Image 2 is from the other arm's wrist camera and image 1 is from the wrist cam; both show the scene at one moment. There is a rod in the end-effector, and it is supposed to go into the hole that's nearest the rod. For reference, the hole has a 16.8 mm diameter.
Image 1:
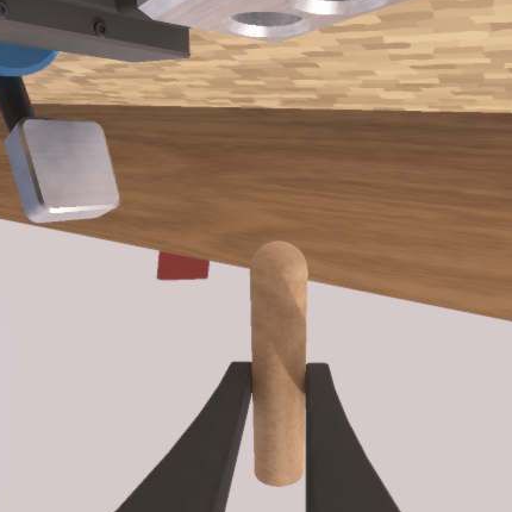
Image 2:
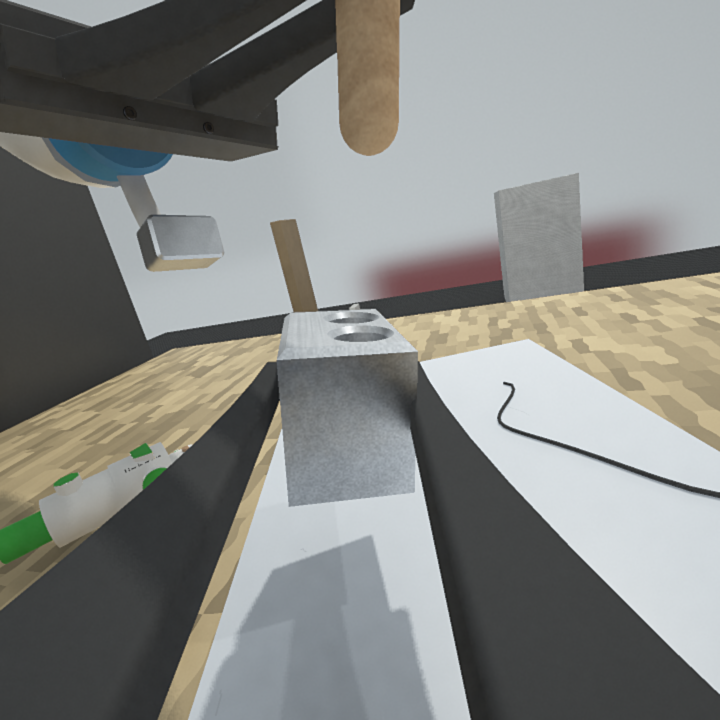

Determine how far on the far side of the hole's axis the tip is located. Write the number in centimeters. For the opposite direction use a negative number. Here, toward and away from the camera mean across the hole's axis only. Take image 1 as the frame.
+0.19
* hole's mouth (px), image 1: (266, 25)
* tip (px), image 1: (278, 242)
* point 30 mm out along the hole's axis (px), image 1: (267, 164)
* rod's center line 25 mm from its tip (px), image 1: (278, 329)
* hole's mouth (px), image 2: (360, 333)
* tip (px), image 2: (369, 154)
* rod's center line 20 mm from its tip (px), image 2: (368, 69)
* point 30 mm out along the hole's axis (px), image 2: (358, 230)
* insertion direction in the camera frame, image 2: [0.02, 0.96, 0.28]
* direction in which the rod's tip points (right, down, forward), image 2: [0.02, 0.96, 0.28]
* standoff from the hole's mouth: 4.96 cm
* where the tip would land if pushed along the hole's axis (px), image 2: (371, 332)
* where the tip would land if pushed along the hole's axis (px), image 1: (278, 28)
